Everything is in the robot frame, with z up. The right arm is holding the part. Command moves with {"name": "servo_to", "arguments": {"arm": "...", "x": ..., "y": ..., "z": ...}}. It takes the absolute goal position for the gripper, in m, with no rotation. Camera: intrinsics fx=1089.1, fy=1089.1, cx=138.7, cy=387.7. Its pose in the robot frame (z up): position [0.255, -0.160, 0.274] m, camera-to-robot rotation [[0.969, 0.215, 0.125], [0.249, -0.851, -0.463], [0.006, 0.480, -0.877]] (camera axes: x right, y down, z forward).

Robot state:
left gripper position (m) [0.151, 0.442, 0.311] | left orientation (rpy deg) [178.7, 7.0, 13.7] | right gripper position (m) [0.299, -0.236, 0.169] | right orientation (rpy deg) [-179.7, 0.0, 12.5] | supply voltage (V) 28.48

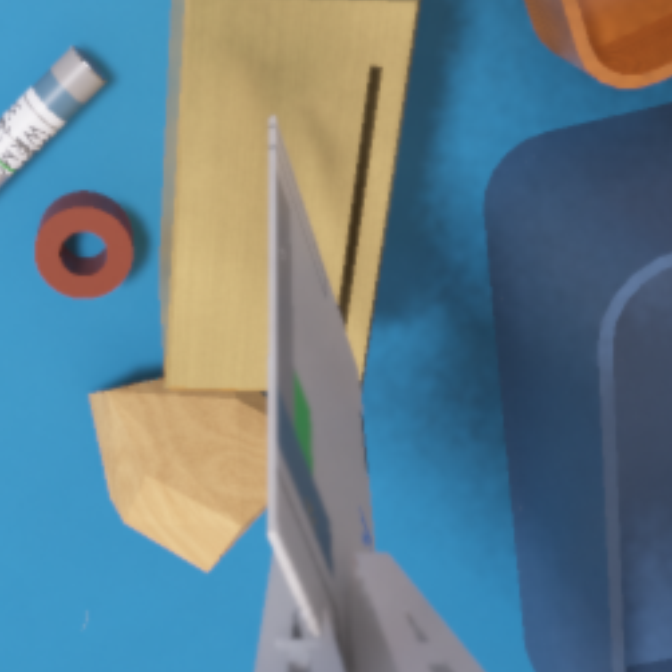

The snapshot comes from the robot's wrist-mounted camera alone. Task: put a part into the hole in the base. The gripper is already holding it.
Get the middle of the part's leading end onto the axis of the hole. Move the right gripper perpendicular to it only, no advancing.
{"name": "servo_to", "arguments": {"arm": "right", "x": 0.308, "y": -0.233, "z": 0.169}}

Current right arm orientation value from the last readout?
[-179.7, 0.0, 12.5]
